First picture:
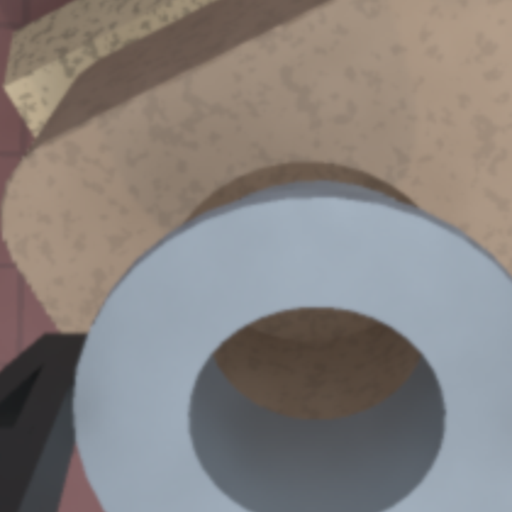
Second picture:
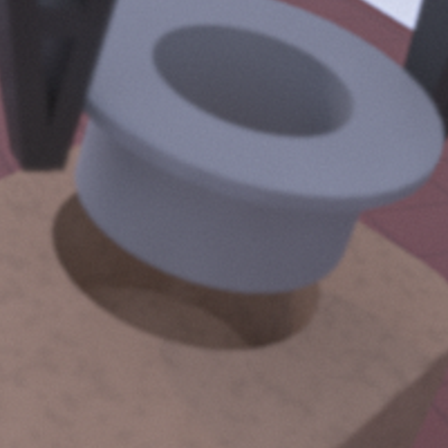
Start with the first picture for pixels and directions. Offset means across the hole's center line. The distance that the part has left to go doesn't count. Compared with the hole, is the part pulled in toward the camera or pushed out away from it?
Pulled in
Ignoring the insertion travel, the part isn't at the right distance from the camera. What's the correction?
Move it farther from the camera.
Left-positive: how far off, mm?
-1.1 mm
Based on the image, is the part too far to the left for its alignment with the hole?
No
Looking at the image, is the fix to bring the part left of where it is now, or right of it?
The fix is to bring it left.
